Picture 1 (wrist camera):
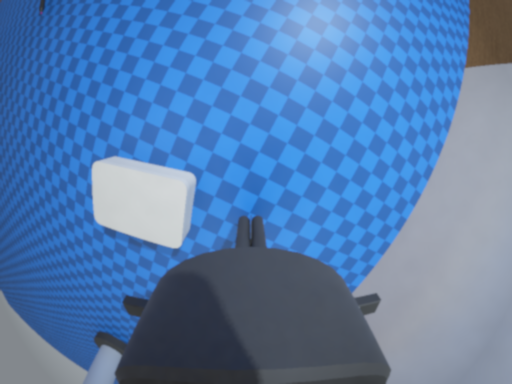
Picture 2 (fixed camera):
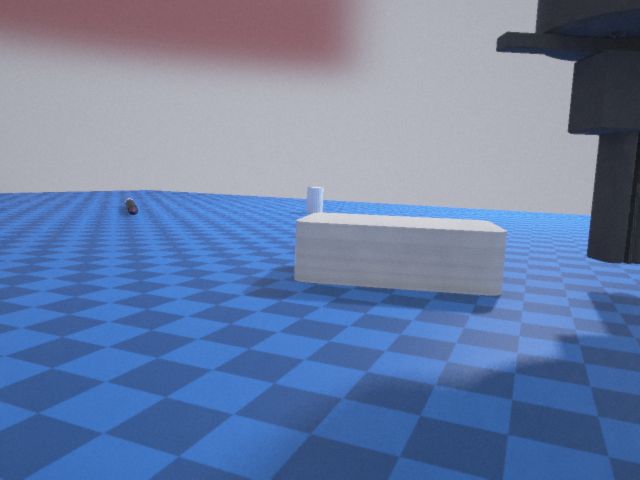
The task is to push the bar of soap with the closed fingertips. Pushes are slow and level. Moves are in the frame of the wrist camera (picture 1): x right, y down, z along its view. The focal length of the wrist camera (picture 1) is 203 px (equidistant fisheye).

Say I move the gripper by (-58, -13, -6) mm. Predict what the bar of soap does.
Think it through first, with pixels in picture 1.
The push goes from (250, 225) to (177, 209).
In picture 1, it goes mostly left.
The center of mass is at (140, 199).
The push's line passes through the center of mass.
Pushing left, through the center of mass, slides it with almost no turn.
Answer: It slides along with almost no turn.

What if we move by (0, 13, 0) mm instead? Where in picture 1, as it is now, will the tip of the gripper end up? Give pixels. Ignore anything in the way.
(250, 242)

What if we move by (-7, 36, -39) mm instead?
(238, 290)

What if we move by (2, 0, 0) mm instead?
(253, 225)
